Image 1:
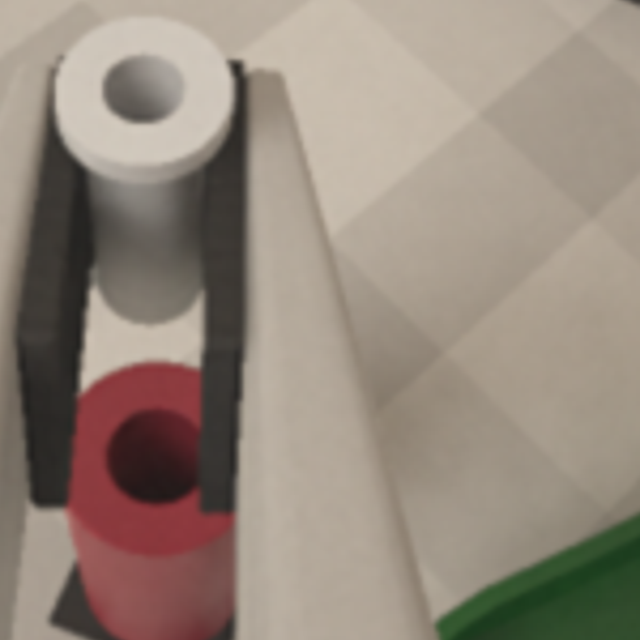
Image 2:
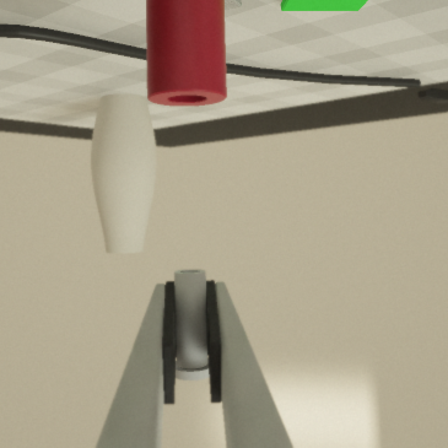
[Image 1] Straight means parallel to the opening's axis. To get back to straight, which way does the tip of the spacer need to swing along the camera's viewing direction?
Away from the camera

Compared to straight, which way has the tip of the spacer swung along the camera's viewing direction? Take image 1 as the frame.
Toward the camera

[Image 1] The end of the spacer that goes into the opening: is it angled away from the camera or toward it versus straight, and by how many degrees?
Toward the camera, 2°
